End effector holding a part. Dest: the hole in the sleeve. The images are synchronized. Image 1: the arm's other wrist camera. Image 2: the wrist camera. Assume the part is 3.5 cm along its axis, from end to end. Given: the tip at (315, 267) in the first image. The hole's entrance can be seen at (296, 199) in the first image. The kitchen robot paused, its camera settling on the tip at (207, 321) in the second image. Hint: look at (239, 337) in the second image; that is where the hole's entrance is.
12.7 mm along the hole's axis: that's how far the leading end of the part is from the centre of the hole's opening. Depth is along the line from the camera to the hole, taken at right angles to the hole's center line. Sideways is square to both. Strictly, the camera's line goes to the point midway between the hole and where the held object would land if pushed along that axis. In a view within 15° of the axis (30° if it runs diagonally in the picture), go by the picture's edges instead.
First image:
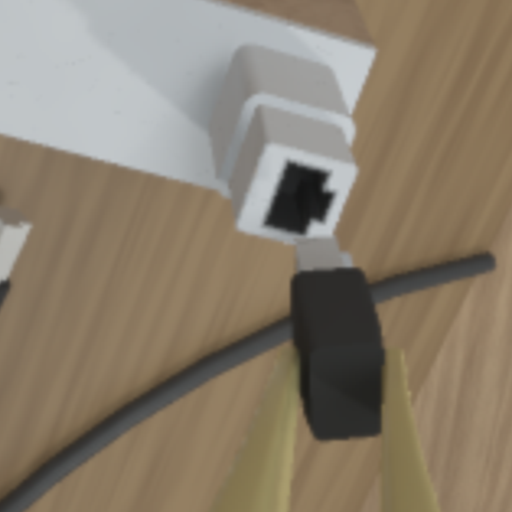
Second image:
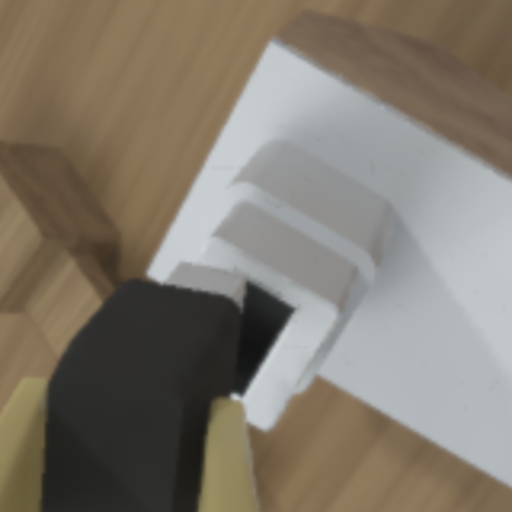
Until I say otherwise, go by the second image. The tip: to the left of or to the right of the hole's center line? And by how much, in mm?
3.7 mm left
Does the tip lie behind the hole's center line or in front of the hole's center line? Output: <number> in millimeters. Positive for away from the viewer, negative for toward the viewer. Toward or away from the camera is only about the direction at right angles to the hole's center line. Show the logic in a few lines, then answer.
The second image: tip at (207, 321), hole at (239, 337)
The first image: tip at (315, 267), hole at (296, 199)
Let g be the gap along the axis, d the offset away from the second image's camera, and s the offset to the right in the second image
s ≈ -3.7 mm
In the second image it looks 0.3 mm out along the axis: 0.39 g + 0.92 d + 0.03 s = 0.3
In the first image it looks 11.5 mm out along the axis: 0.47 g - 0.73 d - 0.49 s = 11.5
Solving: g = 12.8 mm, d = -5.0 mm
=> -5.0
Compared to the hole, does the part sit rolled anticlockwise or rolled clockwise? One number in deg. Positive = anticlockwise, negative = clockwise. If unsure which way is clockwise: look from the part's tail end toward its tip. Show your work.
Across its tip, its midline runs from (164, 313) to (251, 329)
Matched to the hole, that would run from (169, 299) to (246, 344)
So it's rolled about 21° anticlockwise
=> 21
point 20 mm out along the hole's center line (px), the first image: (311, 258)
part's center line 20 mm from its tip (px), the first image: (332, 334)
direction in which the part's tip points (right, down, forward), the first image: [-0.12, -0.49, 0.86]
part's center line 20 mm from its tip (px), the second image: (157, 398)
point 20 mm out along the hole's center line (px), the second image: (198, 408)
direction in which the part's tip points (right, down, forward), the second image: [0.21, -0.39, 0.90]
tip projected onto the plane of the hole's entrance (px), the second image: (233, 282)
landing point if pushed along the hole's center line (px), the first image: (305, 229)
